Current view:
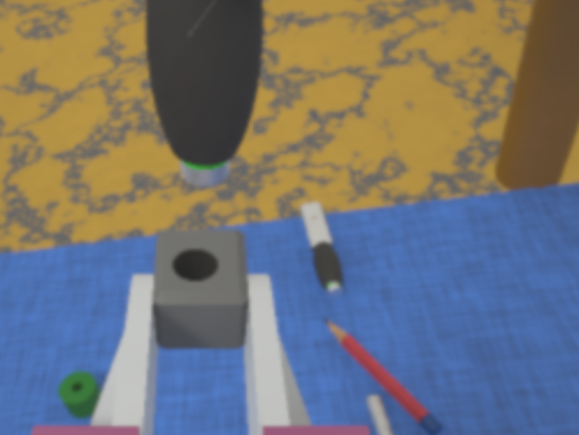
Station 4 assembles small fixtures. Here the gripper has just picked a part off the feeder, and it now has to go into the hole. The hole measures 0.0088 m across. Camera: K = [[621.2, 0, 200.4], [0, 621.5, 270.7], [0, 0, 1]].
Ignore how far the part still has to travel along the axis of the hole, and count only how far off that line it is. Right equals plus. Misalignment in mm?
1.8 mm
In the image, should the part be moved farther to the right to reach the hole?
No
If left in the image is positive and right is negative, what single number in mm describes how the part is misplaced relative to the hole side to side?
-1.8 mm
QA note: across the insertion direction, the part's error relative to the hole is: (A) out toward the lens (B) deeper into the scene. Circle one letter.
B
